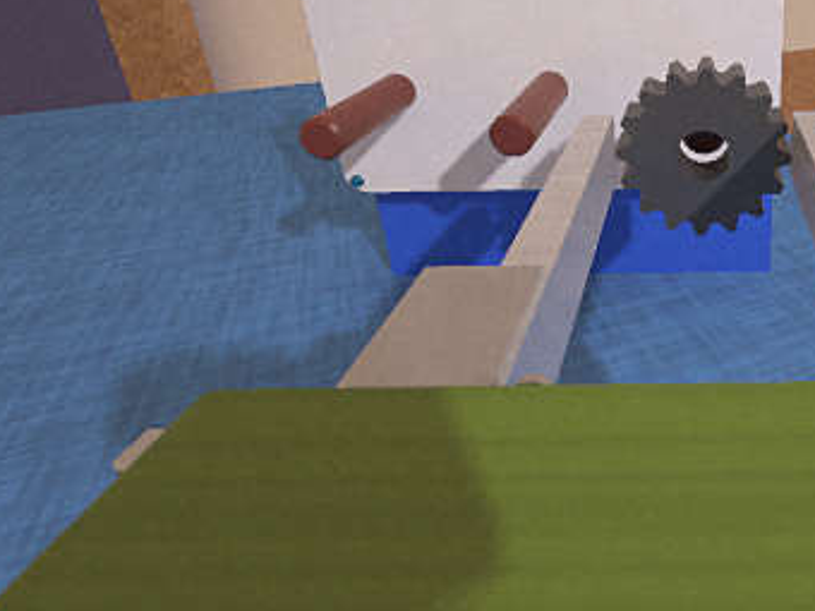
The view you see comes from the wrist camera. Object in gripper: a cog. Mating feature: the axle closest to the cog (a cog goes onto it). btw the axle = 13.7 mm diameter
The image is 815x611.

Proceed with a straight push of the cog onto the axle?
Yes. It's lined up and straight, so push it straight on.
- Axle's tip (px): (703, 134)
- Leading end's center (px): (703, 138)
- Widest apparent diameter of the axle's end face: 37 px
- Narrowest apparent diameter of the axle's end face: 35 px
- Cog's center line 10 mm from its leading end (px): (703, 149)
